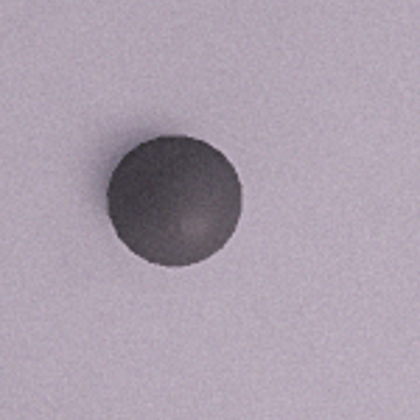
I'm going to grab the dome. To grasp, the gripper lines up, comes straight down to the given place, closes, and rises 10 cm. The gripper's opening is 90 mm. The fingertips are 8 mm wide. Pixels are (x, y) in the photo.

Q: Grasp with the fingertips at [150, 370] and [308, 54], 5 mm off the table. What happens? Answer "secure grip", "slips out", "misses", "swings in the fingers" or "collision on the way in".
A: slips out
